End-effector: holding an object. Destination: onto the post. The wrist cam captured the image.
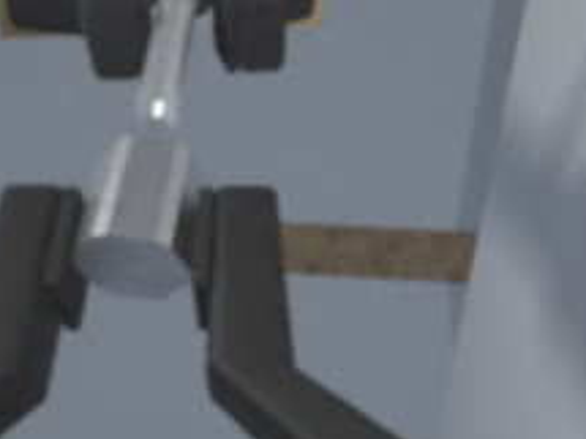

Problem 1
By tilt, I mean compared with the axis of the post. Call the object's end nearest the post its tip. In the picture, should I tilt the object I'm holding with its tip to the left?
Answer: Yes
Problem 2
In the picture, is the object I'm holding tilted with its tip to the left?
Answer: No
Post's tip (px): [155, 124]
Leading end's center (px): [154, 171]
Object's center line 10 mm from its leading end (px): [143, 221]
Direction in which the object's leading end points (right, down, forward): [0.07, -0.81, 0.59]
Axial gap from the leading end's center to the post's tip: 10.4 mm
